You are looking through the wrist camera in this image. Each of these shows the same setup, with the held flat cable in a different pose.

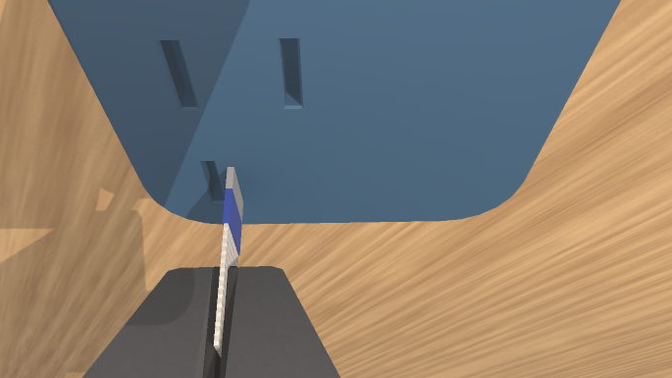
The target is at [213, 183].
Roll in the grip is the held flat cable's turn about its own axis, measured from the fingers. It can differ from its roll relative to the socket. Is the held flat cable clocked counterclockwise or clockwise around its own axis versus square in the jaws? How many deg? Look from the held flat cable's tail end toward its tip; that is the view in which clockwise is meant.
0 degrees
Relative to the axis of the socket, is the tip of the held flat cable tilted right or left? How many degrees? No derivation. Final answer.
0 degrees
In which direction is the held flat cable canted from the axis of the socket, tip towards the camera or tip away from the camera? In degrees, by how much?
0 degrees
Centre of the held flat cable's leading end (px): [235, 185]
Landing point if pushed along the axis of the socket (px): [235, 184]
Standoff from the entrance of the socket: 0.1 mm

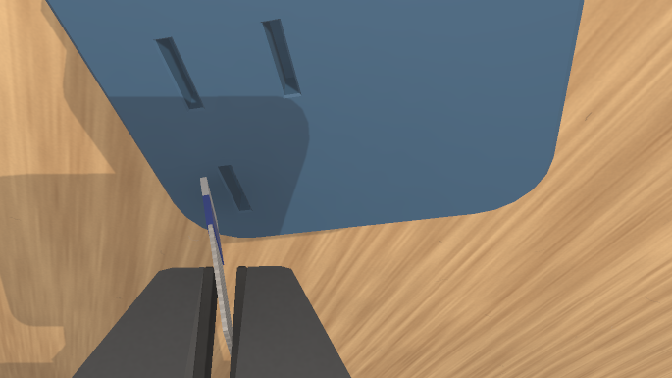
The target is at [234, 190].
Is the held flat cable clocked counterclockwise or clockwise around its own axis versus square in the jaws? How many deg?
0 degrees
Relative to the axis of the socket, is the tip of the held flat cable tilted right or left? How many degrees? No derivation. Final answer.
Left, 13 degrees
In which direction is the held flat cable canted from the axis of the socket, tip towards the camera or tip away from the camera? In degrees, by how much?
Away, 6 degrees
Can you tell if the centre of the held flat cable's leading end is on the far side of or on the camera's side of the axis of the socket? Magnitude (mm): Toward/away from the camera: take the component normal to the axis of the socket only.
Far side, 1.8 mm
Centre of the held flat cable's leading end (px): [208, 199]
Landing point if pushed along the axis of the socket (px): [209, 193]
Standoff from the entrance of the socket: 1.3 mm

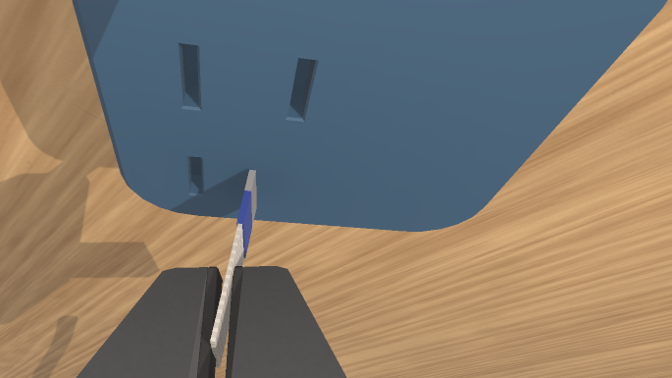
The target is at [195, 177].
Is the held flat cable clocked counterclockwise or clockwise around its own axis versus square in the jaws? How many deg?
Clockwise, 6 degrees
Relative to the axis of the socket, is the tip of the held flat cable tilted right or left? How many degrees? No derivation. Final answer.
Right, 8 degrees
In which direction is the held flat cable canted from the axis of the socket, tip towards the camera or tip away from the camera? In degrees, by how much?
Away, 5 degrees
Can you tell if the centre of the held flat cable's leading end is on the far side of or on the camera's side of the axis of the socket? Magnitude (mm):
Far side, 0.2 mm
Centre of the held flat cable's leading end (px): [253, 189]
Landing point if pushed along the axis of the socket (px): [253, 184]
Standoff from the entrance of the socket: 1.1 mm
